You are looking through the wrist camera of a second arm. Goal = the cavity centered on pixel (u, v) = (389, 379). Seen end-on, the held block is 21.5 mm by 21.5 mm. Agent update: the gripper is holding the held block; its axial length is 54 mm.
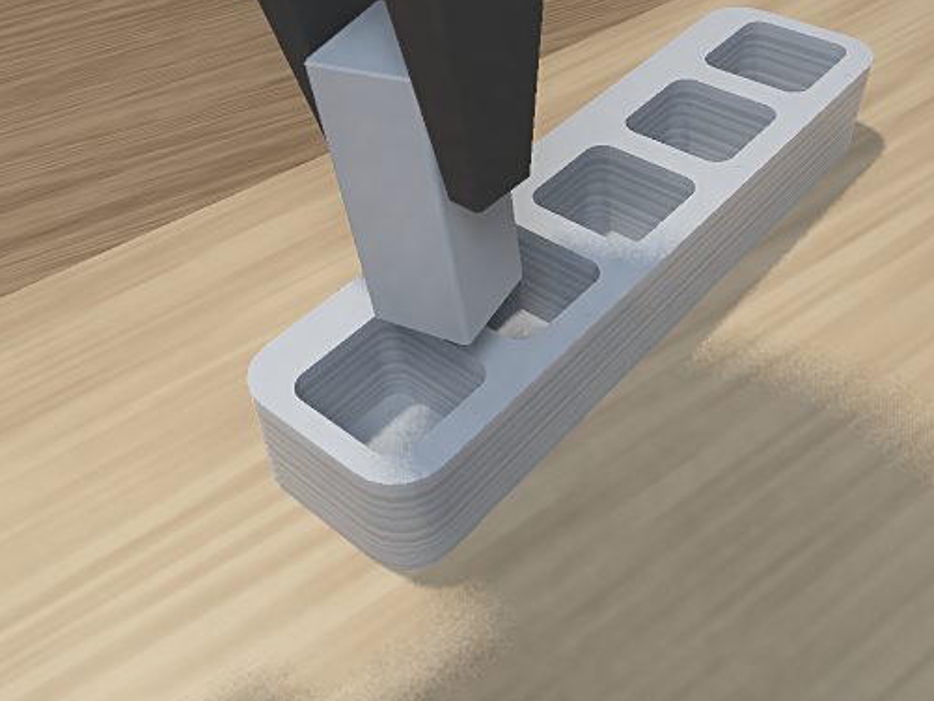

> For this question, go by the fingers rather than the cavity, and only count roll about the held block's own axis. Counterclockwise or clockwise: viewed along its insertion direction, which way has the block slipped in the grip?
It has slipped counterclockwise in the grip.
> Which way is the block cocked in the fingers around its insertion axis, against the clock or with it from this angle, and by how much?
Against the clock, 14°
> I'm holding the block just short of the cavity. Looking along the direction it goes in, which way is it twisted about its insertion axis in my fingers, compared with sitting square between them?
Counterclockwise
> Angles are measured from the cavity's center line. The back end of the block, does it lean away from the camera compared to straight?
Yes
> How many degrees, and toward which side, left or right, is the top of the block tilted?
6 degrees, left
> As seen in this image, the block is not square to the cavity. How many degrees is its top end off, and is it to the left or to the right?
6 degrees, to the left
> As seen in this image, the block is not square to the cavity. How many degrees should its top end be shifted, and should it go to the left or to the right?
6 degrees, to the right
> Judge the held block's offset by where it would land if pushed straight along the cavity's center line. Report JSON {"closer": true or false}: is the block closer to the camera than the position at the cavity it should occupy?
{"closer": false}
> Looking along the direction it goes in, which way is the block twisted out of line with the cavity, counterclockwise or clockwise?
It's twisted 10° counterclockwise out of line.
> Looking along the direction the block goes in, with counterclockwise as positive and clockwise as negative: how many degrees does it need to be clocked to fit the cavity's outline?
-10°
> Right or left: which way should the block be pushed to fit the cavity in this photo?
It should be pushed to the left.
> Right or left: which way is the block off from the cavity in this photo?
It's off to the right.
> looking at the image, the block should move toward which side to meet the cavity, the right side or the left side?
the left side
